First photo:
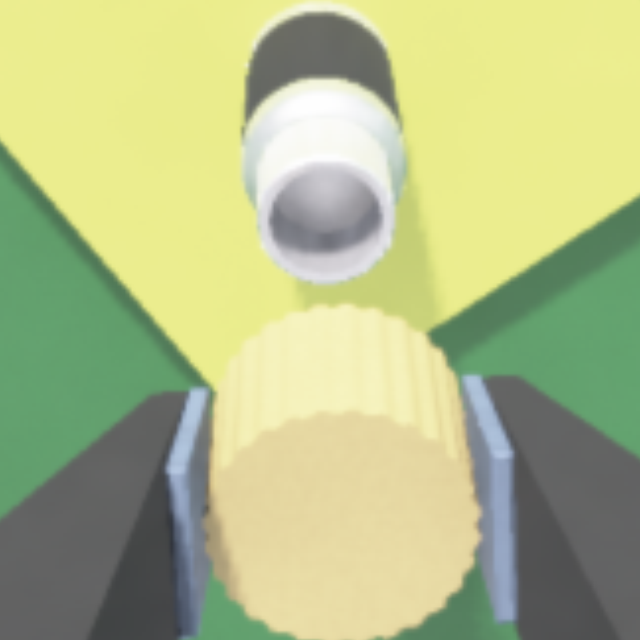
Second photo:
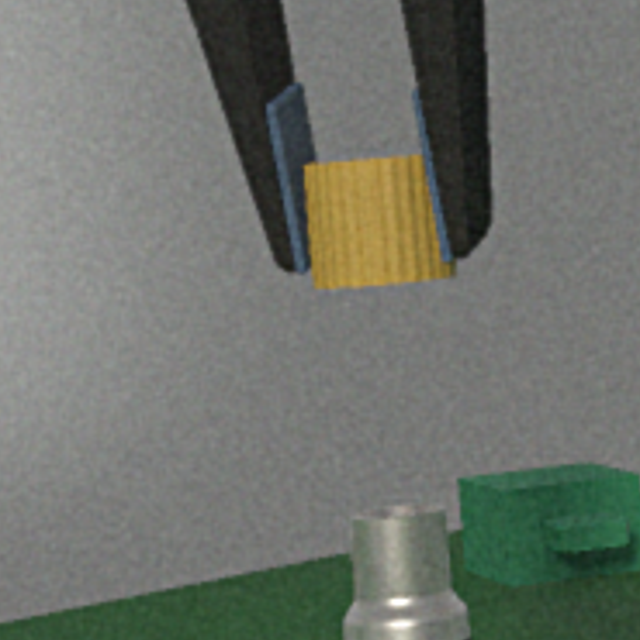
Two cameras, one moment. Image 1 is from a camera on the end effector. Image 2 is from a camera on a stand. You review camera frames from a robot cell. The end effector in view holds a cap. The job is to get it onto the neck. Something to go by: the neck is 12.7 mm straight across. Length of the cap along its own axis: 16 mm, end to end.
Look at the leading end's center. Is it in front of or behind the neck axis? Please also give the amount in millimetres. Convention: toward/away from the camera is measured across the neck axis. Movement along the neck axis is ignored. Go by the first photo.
behind, 4.2 mm
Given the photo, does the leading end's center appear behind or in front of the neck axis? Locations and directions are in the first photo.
behind
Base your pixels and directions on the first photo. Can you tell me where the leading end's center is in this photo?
(338, 416)
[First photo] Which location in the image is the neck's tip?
(326, 222)
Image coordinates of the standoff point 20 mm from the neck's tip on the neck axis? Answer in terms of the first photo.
(330, 316)
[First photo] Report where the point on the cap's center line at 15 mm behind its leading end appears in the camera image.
(341, 520)
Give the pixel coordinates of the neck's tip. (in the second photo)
(396, 510)
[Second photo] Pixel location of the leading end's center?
(385, 281)
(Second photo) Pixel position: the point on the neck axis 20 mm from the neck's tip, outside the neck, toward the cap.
(382, 355)
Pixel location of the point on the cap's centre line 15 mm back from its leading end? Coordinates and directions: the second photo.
(376, 168)
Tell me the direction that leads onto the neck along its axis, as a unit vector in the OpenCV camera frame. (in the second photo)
[0.09, 0.99, -0.14]
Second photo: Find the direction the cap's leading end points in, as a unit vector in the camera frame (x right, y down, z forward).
[0.09, 0.99, -0.15]
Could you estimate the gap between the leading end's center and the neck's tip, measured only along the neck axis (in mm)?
29.4 mm
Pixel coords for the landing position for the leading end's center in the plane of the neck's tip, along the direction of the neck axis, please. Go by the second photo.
(405, 506)
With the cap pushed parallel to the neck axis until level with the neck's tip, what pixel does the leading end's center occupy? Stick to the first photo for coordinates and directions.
(330, 263)
